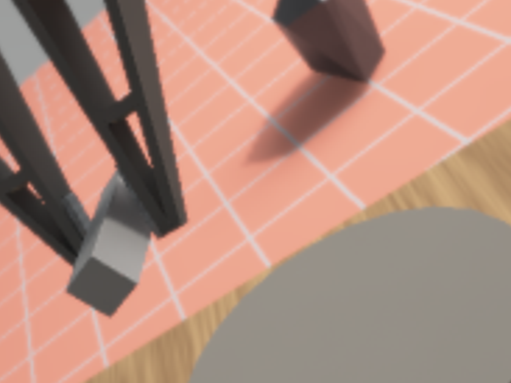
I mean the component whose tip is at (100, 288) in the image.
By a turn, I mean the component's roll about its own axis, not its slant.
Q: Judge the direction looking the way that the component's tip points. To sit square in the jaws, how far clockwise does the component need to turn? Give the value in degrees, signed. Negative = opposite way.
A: -21.0
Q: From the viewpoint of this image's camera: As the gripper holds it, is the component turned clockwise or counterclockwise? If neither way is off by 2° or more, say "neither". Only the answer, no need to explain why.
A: Counterclockwise
